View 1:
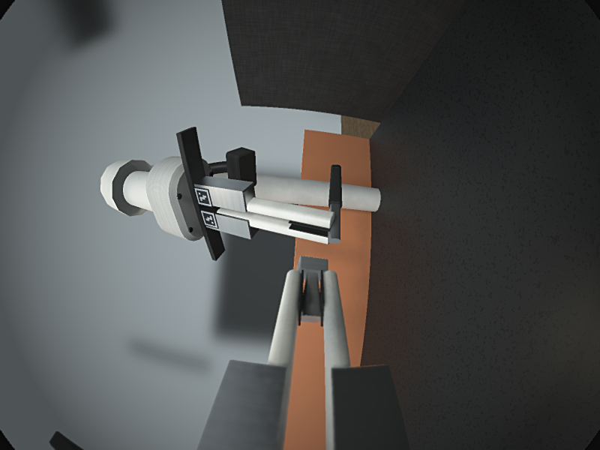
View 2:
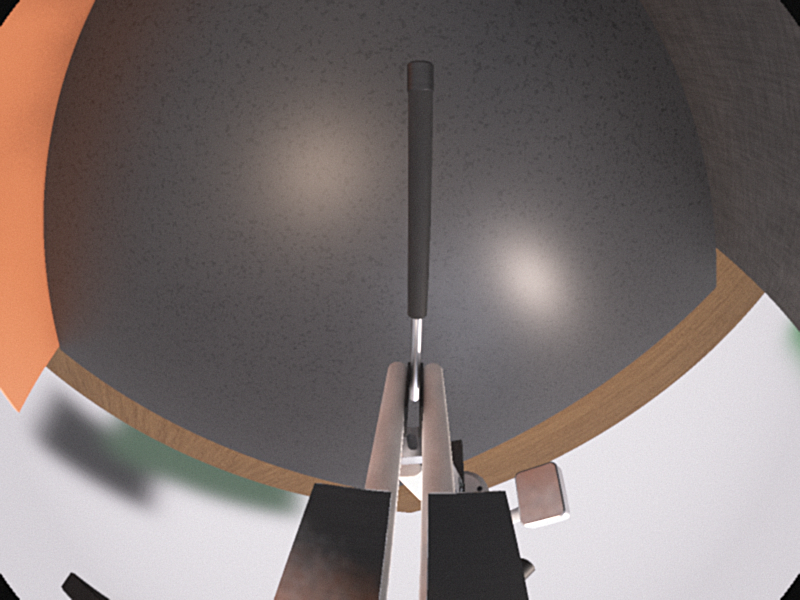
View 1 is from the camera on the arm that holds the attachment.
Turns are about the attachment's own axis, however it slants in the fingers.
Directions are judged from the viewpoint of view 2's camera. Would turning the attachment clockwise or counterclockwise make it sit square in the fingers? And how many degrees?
clockwise, 11°
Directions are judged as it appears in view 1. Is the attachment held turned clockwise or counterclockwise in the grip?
clockwise
